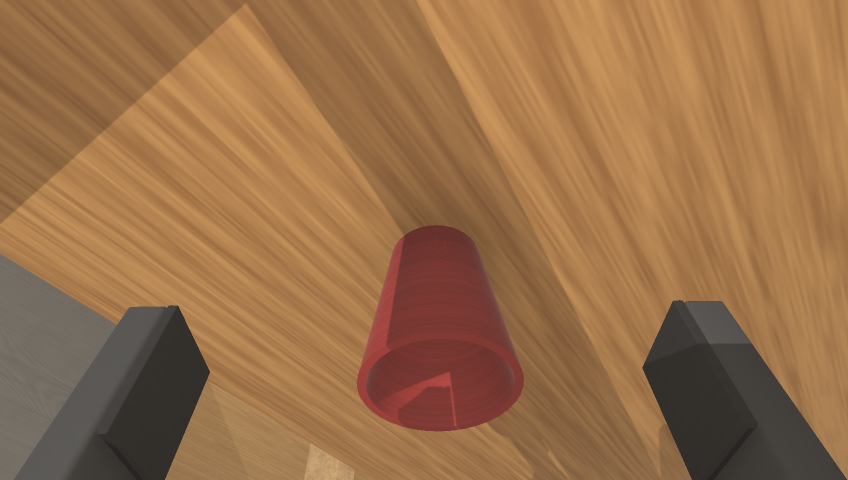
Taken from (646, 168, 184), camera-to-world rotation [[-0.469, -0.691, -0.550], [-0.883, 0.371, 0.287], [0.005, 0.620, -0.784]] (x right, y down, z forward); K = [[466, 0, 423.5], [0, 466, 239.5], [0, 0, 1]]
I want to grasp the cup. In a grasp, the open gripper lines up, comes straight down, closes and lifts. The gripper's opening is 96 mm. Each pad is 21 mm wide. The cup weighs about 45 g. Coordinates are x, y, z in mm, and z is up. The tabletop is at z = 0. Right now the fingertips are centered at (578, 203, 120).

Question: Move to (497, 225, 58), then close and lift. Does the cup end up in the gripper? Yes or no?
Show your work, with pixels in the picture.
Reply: Open fingertips: (354, 348) and (582, 346)
Their height above the table: 58 mm
Way in: clear.
The fingers overlap it by 18 mm from their tips.
Width at the pads: 64 mm
Once gripped, the pads press on it head-on.
Weight: about 45 g
Center of mass: (437, 312), 1 mm horizontally from the middle of where it's gripped
The pads can hold that.
Answer: Yes

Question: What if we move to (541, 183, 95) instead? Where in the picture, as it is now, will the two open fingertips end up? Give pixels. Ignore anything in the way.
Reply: (378, 323) and (718, 320)

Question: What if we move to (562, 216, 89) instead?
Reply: (244, 300) and (579, 297)

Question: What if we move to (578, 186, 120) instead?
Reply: (261, 312) and (745, 307)

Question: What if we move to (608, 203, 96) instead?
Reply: (134, 169) and (582, 164)

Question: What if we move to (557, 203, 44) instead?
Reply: (318, 208) and (584, 205)
